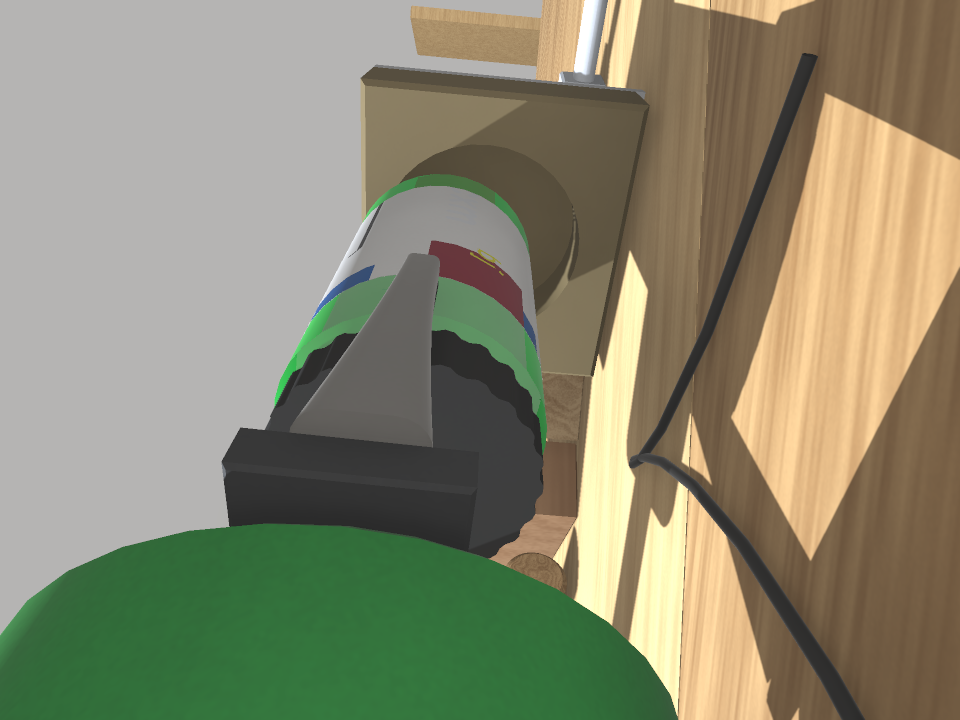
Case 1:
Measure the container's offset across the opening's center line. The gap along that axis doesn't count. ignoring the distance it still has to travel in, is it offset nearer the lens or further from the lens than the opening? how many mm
further from the lens, 5 mm
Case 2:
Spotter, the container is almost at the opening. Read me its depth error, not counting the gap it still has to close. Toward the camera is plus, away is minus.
-5 mm
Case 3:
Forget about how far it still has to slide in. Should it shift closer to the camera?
Yes
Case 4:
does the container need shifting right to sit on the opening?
yes
